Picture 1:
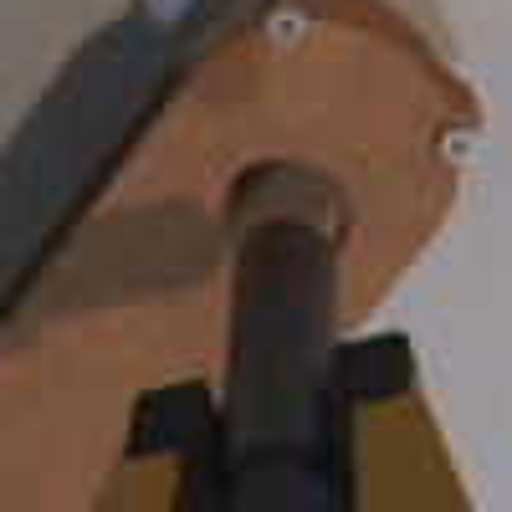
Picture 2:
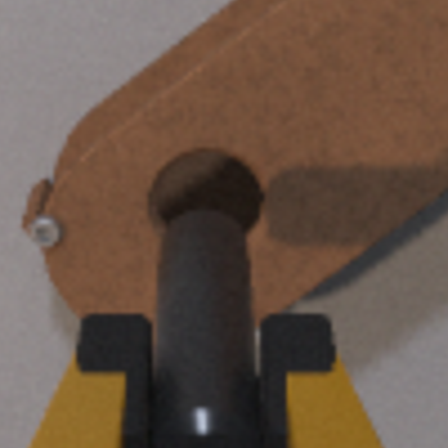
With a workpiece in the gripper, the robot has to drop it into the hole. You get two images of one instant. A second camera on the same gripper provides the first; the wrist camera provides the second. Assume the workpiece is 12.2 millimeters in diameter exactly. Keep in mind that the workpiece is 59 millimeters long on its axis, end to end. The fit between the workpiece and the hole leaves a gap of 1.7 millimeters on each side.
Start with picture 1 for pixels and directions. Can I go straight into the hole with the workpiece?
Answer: Yes. It's lined up and straight, so guide it straight in.
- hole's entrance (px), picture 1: [278, 219]
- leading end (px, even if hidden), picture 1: [285, 260]
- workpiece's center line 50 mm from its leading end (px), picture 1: [282, 460]
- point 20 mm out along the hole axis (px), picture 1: [278, 281]
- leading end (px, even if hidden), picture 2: [203, 246]
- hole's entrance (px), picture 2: [210, 206]
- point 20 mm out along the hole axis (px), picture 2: [210, 261]
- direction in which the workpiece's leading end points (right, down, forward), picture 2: [-0.01, -0.22, 0.98]
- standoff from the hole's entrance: 14 mm
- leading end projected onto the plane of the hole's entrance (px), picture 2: [203, 207]
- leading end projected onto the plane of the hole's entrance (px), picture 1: [285, 216]
